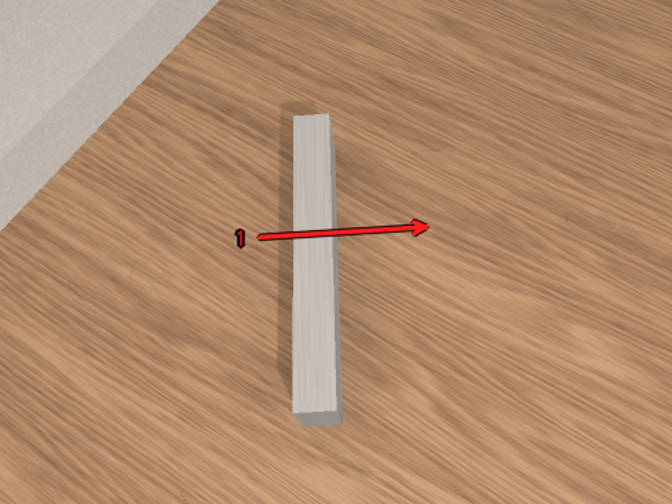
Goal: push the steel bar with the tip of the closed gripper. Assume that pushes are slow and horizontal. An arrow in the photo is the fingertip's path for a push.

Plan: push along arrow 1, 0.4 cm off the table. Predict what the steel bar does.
It slides, and turns clockwise by about 50° (seen from above).

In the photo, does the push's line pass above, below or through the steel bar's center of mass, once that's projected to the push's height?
Above it

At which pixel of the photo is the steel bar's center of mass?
[316, 262]

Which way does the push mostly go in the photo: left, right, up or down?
right
